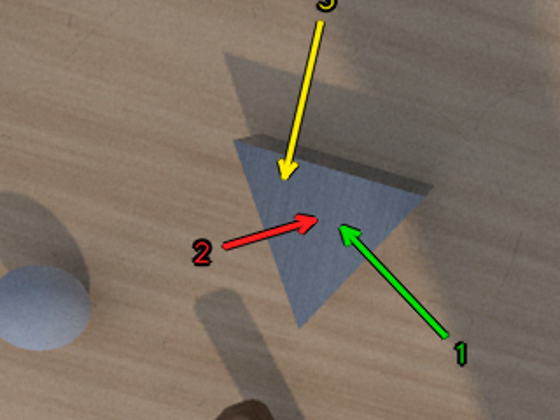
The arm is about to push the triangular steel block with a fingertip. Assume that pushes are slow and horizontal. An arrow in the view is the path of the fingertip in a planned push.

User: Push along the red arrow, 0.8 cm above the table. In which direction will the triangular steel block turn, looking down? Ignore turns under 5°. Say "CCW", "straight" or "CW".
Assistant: straight
